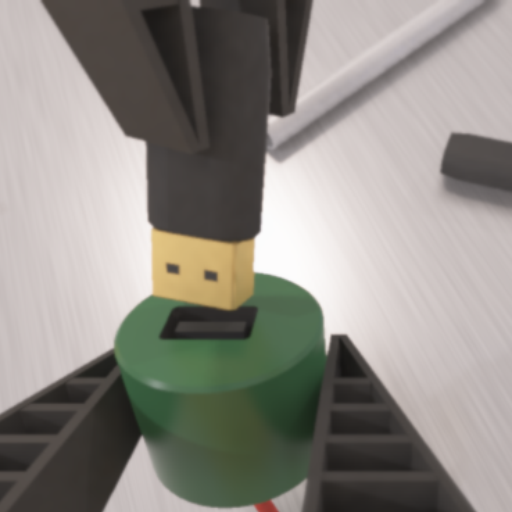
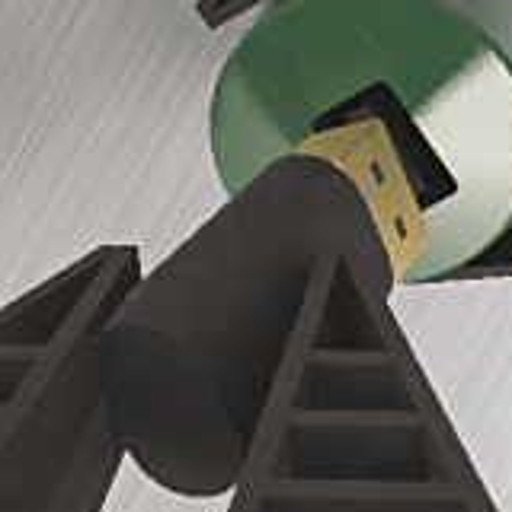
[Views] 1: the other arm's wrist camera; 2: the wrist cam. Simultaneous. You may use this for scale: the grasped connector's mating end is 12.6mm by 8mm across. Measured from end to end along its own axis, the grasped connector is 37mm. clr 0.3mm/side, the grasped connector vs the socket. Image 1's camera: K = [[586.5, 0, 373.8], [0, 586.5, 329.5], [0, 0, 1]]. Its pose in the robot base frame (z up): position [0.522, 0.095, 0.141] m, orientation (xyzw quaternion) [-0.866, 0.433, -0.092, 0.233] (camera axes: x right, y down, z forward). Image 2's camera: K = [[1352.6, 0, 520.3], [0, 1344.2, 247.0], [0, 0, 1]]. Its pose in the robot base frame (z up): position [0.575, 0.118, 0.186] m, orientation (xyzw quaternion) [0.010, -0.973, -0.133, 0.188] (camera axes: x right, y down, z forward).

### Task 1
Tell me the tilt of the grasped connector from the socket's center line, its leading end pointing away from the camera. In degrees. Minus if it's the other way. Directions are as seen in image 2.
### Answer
-5

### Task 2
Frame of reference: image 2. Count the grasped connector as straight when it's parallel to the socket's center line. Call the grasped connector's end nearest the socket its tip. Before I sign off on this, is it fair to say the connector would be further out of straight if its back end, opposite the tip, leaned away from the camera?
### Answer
Yes

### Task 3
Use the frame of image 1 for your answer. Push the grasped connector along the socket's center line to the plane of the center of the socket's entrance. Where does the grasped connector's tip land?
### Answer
(208, 315)

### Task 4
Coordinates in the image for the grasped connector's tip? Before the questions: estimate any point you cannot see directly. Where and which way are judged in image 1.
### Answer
(204, 295)

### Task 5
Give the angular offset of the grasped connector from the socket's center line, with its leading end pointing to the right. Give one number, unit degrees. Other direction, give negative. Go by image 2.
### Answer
15

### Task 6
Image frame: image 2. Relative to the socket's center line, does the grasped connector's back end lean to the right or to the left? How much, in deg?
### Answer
left, 15°

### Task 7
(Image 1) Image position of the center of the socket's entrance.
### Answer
(210, 322)

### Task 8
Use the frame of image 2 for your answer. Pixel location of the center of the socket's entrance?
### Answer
(385, 156)

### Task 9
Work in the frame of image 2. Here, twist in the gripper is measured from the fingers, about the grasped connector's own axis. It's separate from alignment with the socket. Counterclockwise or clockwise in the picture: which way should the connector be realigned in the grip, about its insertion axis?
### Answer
clockwise

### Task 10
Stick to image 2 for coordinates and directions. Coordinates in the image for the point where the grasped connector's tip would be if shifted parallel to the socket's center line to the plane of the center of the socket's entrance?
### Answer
(374, 170)

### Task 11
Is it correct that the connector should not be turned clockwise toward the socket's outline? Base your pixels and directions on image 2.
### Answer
Yes

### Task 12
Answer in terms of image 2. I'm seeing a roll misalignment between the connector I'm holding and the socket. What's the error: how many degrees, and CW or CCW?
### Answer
11° CW

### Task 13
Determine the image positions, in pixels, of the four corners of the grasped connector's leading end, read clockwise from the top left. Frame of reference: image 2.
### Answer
(306, 135), (381, 115), (432, 238), (359, 254)

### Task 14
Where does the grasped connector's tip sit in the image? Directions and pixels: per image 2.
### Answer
(370, 187)

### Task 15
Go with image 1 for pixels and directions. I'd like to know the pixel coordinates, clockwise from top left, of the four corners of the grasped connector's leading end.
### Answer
(149, 295), (177, 280), (254, 294), (233, 312)

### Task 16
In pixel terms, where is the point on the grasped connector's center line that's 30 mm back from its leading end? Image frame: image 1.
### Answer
(208, 75)

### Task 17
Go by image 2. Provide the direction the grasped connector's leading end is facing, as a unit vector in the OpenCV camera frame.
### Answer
[0.28, -0.46, 0.84]

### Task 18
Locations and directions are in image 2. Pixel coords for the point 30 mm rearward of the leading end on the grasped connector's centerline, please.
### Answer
(216, 358)

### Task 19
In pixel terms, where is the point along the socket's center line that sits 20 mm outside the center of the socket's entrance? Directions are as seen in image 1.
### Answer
(184, 195)

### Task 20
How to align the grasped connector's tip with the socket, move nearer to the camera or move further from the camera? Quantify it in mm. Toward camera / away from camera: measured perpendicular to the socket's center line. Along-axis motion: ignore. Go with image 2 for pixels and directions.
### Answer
nearer, 2 mm

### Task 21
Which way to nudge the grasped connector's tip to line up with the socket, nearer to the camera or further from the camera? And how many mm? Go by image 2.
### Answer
nearer, 2 mm

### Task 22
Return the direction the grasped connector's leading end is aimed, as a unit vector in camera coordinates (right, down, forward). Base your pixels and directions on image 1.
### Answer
[-0.13, 0.91, 0.38]

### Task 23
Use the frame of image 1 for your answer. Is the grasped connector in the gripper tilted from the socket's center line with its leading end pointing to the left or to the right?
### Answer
left

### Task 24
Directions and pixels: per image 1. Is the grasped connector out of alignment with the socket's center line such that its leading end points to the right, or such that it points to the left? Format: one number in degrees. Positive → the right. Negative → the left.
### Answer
-11
